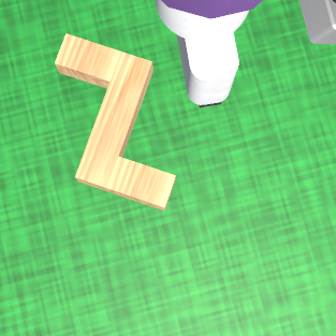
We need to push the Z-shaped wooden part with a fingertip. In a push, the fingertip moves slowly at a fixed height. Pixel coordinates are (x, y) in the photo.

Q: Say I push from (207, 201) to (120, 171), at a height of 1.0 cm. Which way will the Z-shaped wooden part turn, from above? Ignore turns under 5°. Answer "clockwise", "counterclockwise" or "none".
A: clockwise
